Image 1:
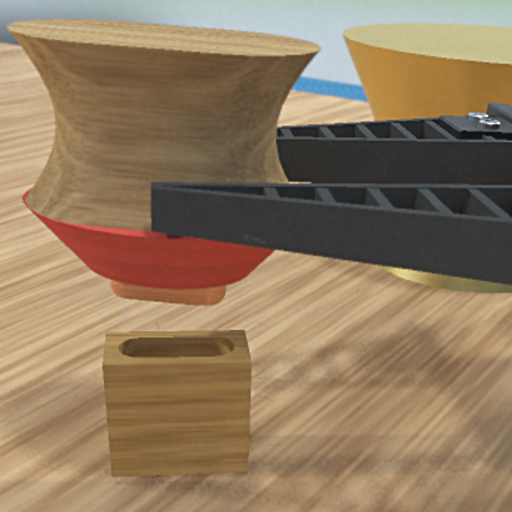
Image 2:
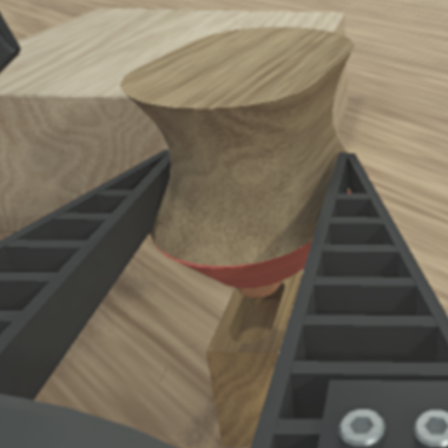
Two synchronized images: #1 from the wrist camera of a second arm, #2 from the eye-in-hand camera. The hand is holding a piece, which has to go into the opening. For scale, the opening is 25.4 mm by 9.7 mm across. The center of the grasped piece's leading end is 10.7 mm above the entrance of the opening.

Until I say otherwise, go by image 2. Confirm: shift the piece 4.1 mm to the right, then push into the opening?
Not yet. That move goes the wrong way. Roll the piece 12° anticlockwise, as seen from its rear end. Shift the piece 4.1 mm to the left. Then push it straight in.

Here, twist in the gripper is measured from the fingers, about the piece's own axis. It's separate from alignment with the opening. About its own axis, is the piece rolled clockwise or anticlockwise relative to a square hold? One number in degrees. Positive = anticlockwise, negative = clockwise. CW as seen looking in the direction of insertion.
-12
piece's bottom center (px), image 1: (168, 294)
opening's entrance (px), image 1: (177, 346)
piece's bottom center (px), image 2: (272, 267)
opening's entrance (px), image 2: (258, 308)
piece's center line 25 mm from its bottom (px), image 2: (261, 172)
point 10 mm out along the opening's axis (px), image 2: (254, 273)
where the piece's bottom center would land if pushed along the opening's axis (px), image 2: (275, 304)
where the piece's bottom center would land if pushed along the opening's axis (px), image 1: (169, 339)
